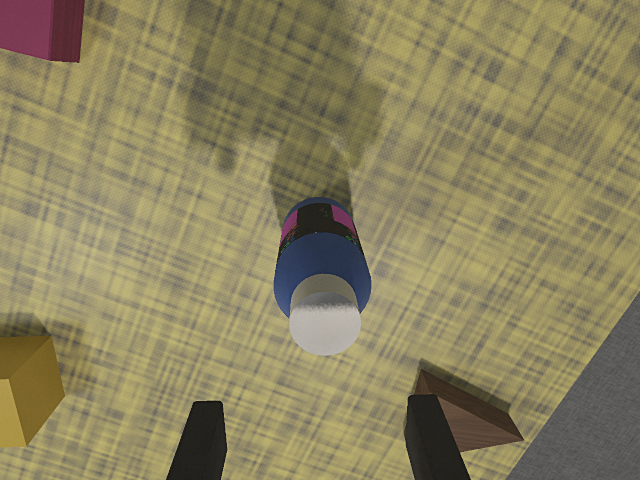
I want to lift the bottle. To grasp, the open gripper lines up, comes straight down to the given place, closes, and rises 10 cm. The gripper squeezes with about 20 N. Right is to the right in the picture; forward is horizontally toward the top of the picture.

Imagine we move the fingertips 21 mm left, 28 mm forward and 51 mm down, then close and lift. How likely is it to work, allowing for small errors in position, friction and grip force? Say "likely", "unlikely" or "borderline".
unlikely

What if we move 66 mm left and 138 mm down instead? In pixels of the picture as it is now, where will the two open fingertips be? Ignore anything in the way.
(153, 266) and (252, 264)

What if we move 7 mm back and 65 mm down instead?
(250, 338) and (377, 335)

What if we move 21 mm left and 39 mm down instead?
(189, 358) and (335, 354)

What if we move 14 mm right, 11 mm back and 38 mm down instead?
(277, 381) and (420, 377)

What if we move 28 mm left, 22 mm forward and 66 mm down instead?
(184, 280) and (317, 277)

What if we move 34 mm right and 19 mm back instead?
(330, 467) and (501, 462)
